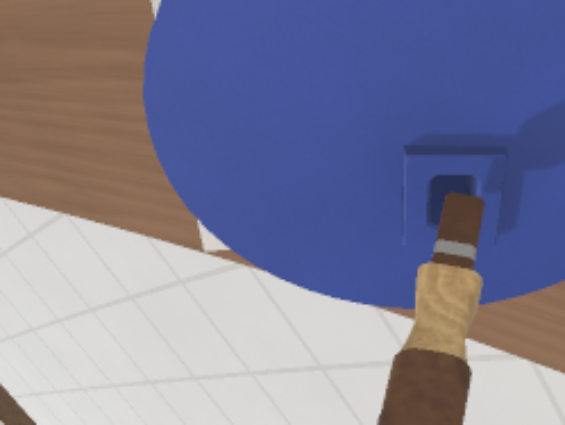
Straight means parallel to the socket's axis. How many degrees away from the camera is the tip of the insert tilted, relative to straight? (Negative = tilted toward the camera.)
-3°
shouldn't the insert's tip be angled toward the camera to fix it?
no
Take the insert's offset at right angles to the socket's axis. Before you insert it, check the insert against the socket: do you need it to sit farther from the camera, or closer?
Farther
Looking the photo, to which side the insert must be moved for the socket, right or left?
Left
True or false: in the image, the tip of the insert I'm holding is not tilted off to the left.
True
